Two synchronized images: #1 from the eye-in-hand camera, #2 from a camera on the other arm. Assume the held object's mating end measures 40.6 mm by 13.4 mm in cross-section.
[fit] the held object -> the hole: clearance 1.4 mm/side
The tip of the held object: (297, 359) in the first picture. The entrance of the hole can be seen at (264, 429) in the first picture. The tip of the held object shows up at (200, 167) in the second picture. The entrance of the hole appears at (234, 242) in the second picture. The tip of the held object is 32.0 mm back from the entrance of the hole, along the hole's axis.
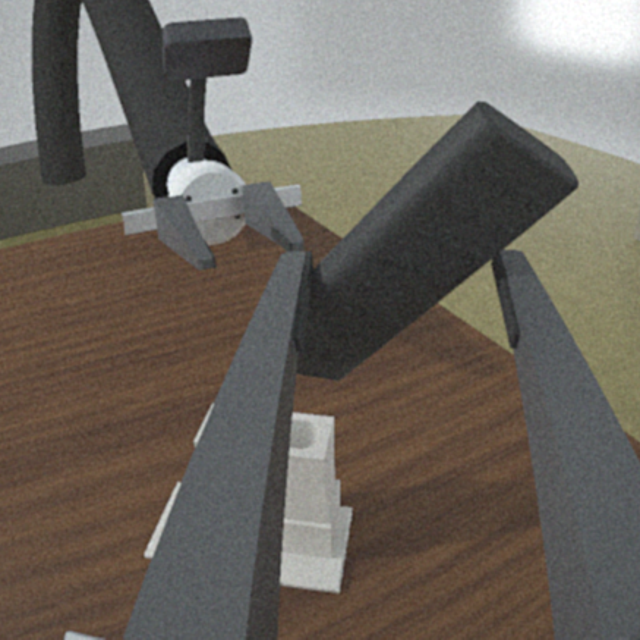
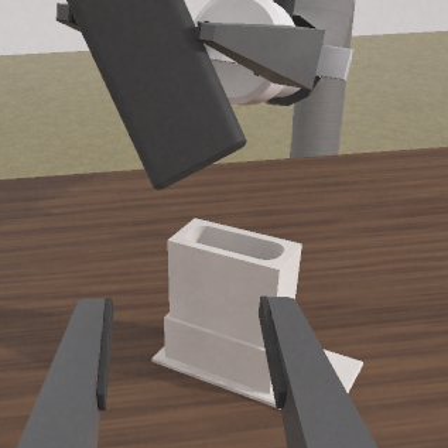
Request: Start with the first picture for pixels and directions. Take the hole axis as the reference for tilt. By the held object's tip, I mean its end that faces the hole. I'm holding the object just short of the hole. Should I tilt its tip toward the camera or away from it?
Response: Toward the camera.
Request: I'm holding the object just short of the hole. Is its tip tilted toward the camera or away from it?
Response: Away from the camera.
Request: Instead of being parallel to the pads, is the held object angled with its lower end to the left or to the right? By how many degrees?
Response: 38° left
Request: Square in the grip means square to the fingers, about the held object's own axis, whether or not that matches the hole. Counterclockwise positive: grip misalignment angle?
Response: +14°
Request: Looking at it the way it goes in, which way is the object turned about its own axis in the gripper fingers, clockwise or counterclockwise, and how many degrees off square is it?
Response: 14° counterclockwise
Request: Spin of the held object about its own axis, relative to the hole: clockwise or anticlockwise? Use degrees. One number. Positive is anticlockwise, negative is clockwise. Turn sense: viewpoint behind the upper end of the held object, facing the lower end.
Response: 26
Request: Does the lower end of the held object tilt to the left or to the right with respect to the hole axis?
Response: Left
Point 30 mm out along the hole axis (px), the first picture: (257, 368)
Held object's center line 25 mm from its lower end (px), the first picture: (335, 324)
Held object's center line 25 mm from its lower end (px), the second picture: (173, 108)
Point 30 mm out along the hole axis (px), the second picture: (237, 174)
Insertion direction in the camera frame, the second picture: [0.02, 0.79, 0.61]
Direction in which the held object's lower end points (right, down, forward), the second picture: [0.43, 0.90, 0.09]
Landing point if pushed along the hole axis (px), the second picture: (199, 239)
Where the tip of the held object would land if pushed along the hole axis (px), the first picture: (300, 425)
